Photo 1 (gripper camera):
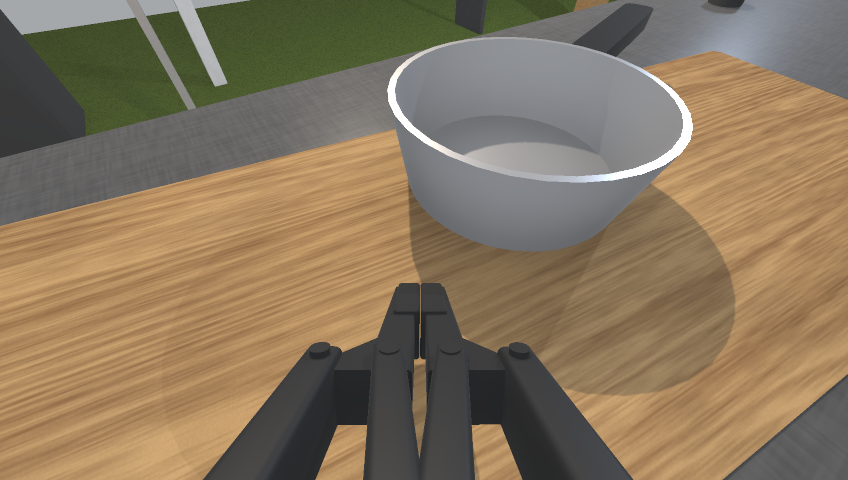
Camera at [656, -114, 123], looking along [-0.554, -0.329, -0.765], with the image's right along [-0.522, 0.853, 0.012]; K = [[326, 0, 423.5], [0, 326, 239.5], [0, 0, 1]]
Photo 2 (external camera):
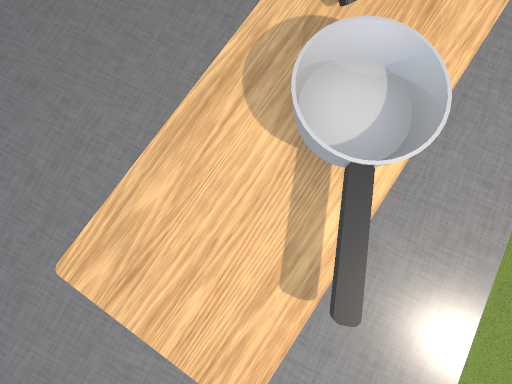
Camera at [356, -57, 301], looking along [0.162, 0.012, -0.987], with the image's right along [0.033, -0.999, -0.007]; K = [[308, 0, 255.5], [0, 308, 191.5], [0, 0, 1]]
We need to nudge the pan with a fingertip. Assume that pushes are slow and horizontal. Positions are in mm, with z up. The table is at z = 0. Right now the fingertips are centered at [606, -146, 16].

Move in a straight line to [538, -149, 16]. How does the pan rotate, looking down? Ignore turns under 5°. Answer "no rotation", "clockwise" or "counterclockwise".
no rotation
